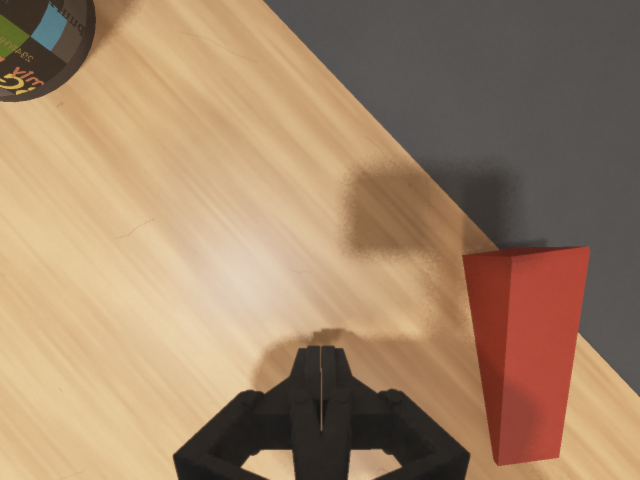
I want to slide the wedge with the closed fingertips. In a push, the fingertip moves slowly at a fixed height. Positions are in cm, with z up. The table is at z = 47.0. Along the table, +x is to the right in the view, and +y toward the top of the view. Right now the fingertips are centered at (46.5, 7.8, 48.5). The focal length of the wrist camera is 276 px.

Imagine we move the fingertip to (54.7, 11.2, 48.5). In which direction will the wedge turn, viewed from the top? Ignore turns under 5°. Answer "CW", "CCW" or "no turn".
CW

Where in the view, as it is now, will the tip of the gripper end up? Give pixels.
(534, 272)

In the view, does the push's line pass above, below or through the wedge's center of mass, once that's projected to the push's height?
Above it

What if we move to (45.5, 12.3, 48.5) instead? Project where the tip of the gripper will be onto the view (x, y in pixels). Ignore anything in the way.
(297, 244)

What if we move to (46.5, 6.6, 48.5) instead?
(320, 394)

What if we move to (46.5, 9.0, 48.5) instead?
(320, 330)

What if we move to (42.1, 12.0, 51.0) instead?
(173, 253)

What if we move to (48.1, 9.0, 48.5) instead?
(361, 329)
